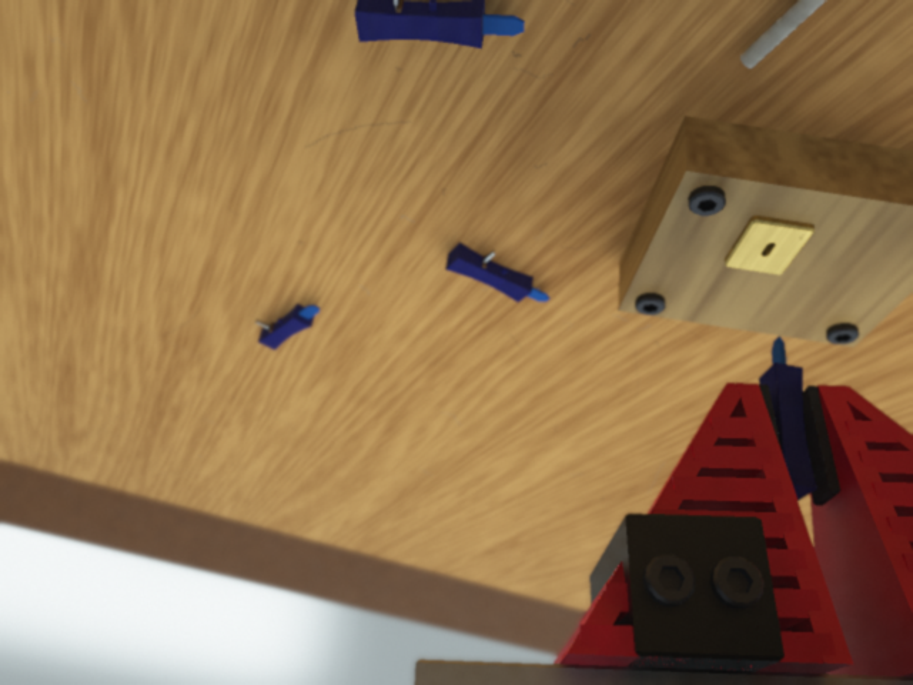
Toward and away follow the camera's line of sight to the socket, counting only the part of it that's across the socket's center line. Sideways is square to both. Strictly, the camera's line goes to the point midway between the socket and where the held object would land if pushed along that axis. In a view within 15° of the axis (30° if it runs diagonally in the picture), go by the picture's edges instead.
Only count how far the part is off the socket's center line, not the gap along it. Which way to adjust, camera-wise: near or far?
Far.

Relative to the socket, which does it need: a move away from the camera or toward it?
away
